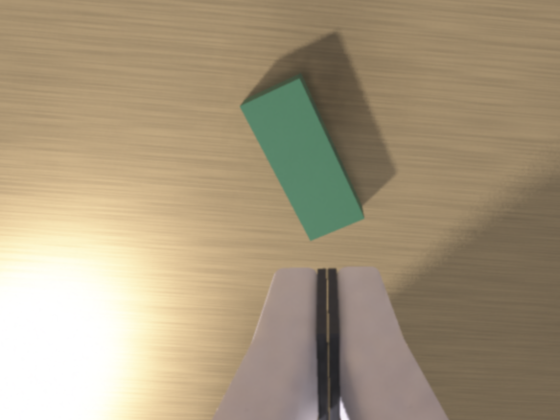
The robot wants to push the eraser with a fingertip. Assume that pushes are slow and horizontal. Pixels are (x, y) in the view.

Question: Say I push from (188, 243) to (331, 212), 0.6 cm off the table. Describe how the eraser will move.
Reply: It slides, and turns counterclockwise by about 40° (seen from above).
